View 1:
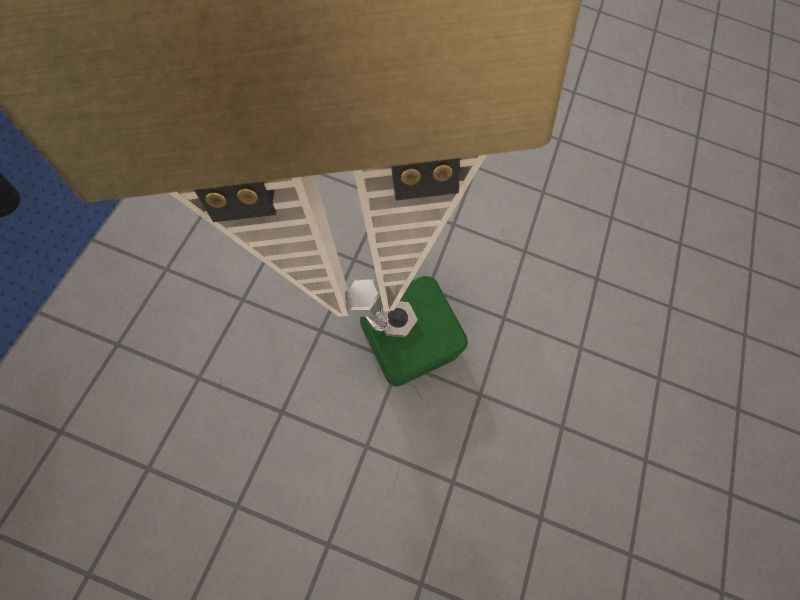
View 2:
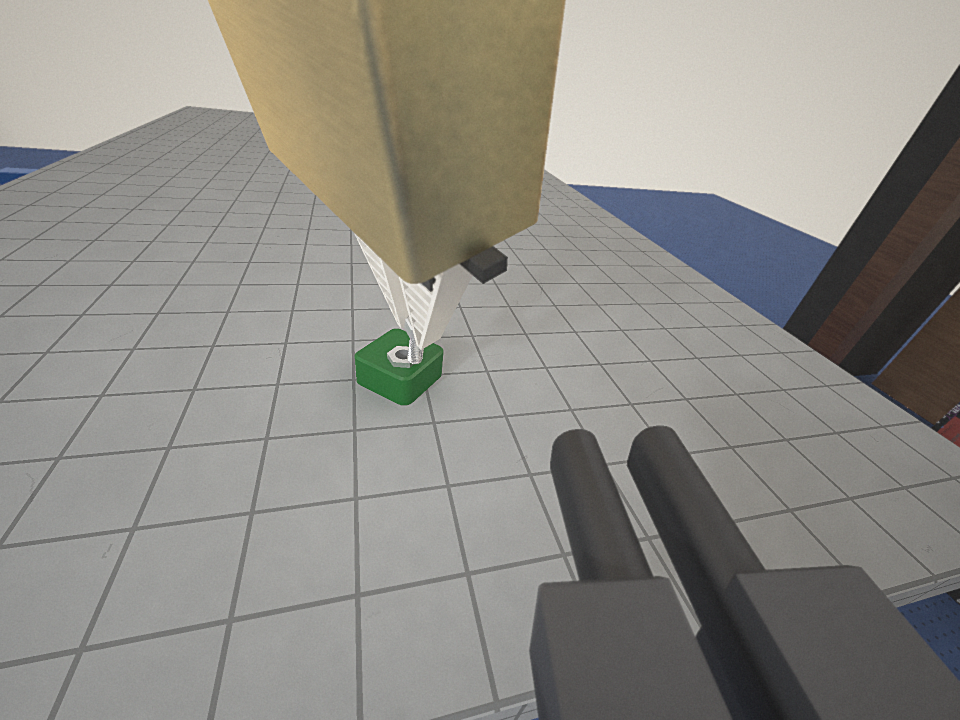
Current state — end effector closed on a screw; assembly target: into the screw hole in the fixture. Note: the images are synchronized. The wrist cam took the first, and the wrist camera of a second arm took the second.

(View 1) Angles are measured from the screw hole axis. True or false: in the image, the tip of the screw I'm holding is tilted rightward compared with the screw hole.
True

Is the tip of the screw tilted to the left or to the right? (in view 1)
The tip is tilted to the right.

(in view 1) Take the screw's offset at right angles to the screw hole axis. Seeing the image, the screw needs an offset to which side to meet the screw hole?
The right

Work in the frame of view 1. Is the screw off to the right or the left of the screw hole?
It's off to the left.

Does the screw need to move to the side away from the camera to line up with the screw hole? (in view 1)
Yes

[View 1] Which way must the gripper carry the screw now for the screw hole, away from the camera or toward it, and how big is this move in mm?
Away from the camera, 4.3 mm.
